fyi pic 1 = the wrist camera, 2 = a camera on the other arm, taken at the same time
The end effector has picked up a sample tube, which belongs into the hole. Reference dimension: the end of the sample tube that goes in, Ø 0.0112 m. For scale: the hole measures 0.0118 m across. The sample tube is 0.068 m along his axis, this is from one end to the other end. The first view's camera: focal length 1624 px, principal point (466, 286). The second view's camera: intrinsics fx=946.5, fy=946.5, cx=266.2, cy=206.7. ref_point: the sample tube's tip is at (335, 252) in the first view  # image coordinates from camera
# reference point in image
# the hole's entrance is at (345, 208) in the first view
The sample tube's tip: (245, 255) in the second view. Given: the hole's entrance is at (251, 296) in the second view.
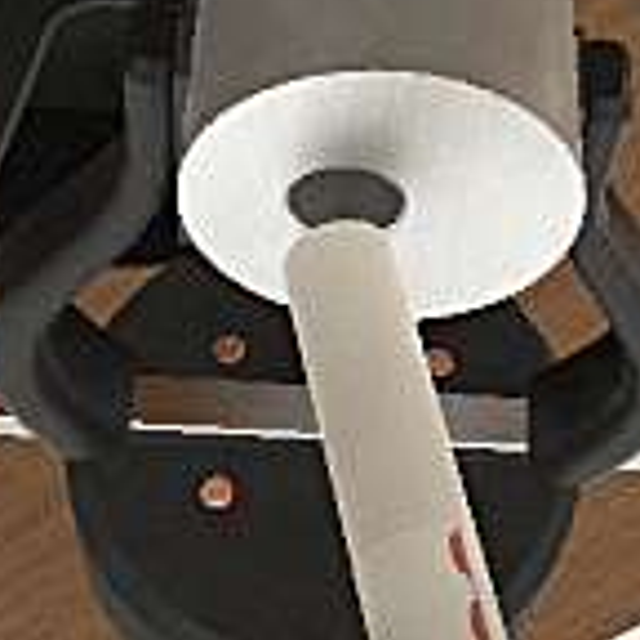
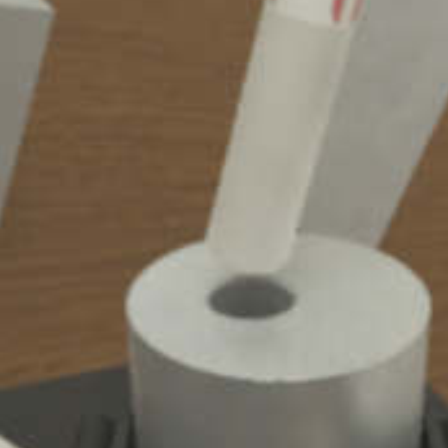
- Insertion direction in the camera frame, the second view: [0.00, 0.92, 0.39]
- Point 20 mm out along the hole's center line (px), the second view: (250, 158)
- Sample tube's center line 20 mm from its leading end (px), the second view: (282, 116)
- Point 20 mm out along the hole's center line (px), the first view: (338, 378)
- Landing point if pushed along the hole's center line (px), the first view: (338, 204)
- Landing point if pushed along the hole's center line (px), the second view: (245, 294)

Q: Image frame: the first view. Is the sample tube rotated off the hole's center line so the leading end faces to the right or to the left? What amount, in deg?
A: Left, 14°

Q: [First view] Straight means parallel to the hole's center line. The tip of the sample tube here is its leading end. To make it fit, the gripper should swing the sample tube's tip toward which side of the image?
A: Right
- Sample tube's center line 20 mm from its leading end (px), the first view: (381, 425)
